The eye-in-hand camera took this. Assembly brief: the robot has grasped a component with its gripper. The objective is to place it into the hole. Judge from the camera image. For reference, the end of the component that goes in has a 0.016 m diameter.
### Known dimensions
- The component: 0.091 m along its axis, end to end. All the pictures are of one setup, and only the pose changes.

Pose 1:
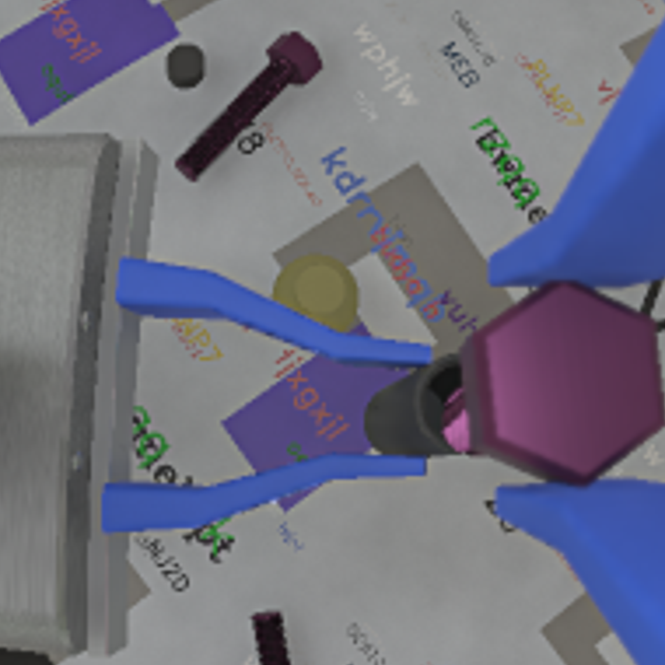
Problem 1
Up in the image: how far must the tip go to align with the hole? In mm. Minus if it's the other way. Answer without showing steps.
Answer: 4.9

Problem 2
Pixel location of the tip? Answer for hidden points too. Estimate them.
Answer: (476, 421)

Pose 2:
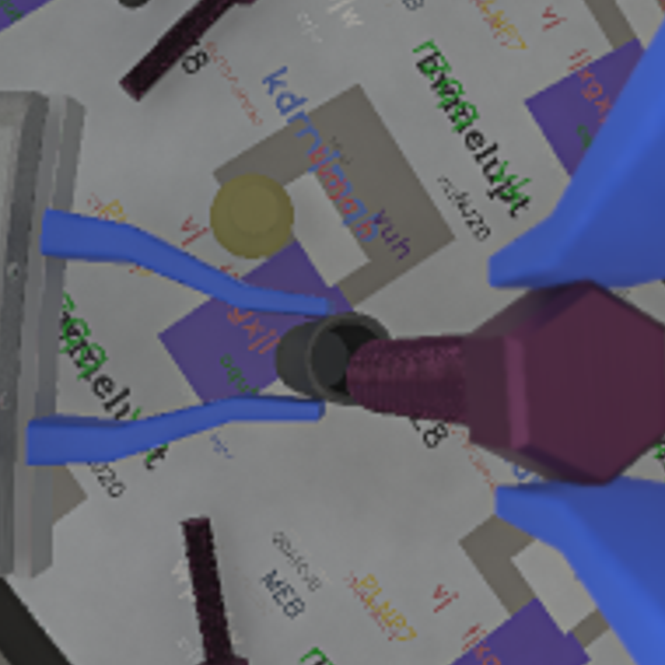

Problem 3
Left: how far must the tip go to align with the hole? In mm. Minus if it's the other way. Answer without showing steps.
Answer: 1.3

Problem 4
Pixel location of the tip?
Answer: (379, 376)

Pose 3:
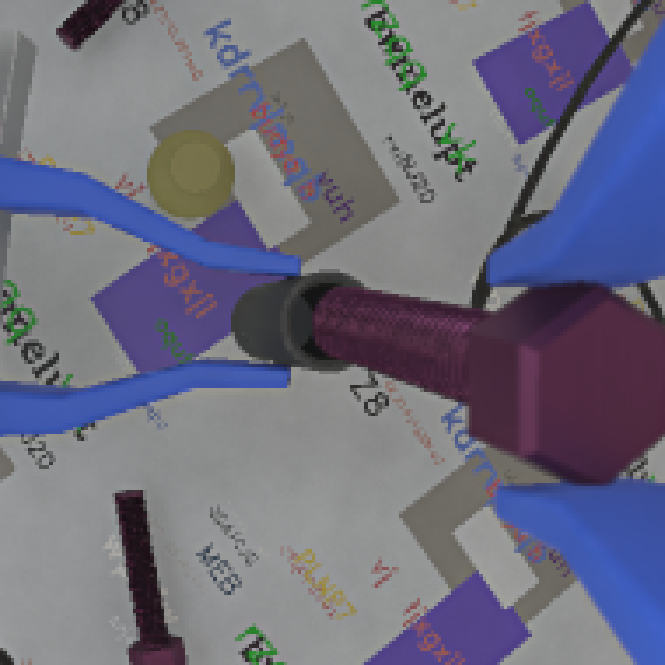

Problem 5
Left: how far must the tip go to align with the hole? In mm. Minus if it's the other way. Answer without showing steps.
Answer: 0.0

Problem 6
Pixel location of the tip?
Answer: (345, 322)

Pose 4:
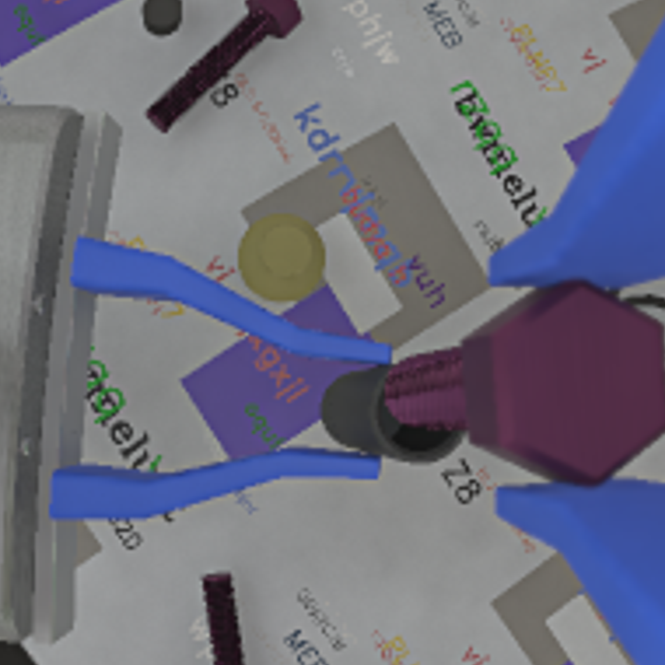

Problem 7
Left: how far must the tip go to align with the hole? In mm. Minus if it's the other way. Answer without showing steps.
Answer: -0.7

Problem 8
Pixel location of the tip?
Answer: (418, 391)

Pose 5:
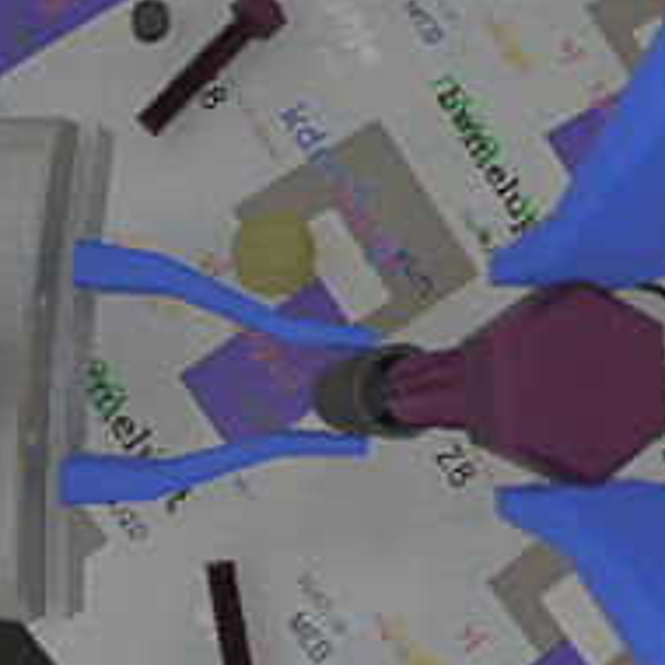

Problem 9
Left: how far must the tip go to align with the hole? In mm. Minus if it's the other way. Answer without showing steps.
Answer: 0.1

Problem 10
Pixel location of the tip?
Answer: (418, 391)

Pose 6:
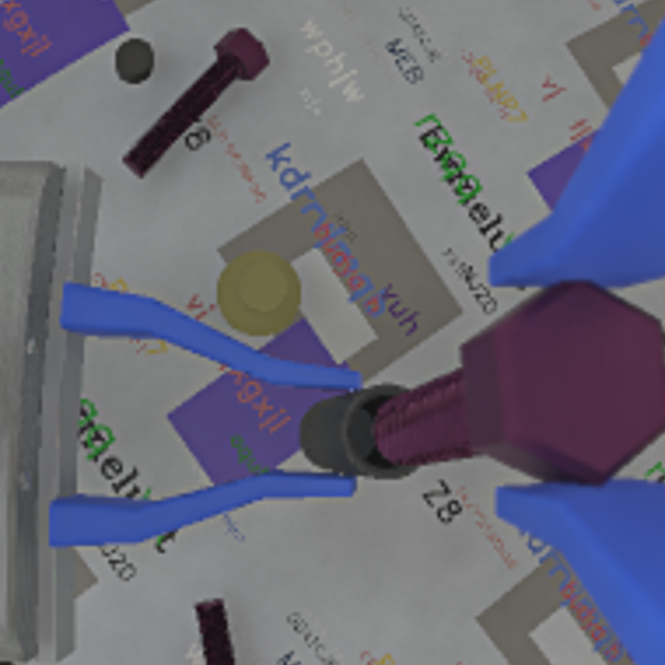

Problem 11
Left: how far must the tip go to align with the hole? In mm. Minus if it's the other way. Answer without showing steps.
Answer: -0.4

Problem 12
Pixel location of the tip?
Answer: (407, 430)

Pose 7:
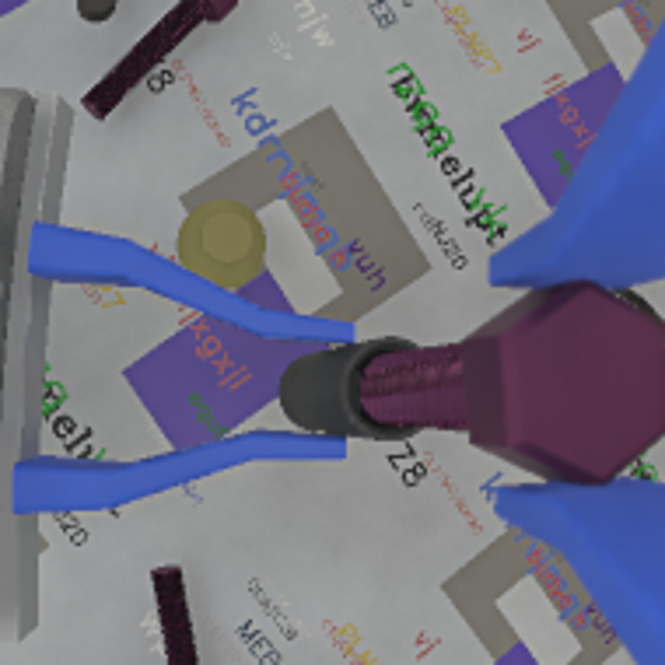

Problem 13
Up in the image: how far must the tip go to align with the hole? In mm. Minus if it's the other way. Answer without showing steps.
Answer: 0.1

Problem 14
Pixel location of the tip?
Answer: (392, 389)

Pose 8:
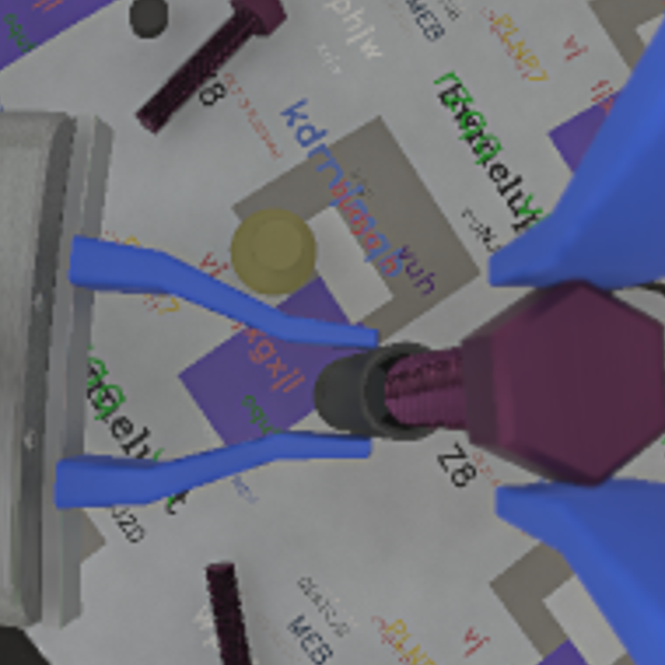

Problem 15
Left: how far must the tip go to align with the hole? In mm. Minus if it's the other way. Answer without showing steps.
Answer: 0.0

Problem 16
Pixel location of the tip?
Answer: (418, 391)
